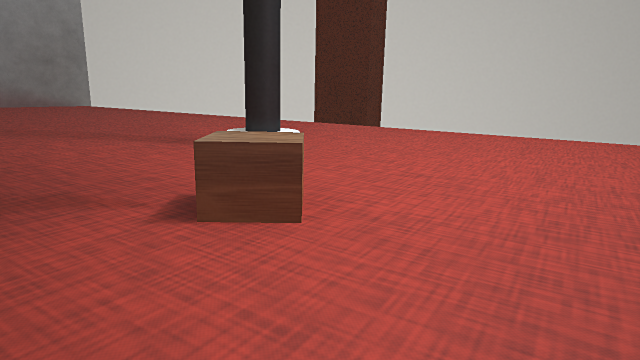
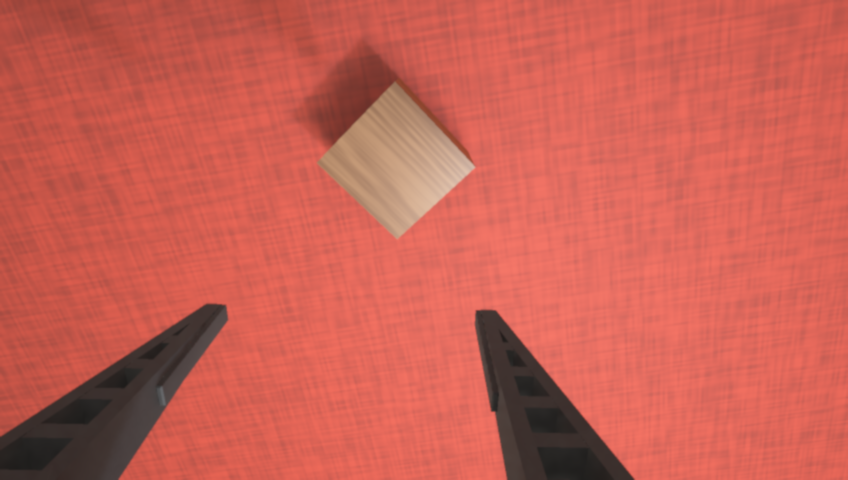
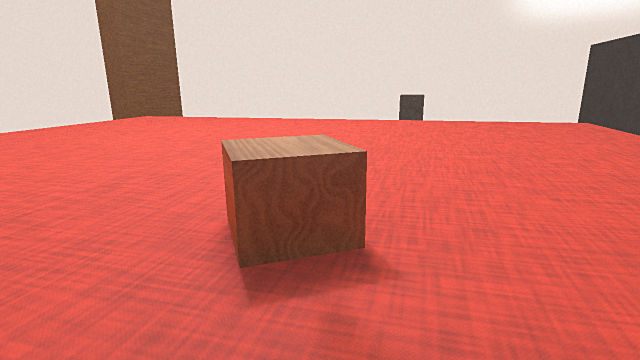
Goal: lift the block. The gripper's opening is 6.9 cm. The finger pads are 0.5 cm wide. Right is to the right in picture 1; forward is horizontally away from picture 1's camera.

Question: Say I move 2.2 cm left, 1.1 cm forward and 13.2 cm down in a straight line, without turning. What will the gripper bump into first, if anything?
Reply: The block
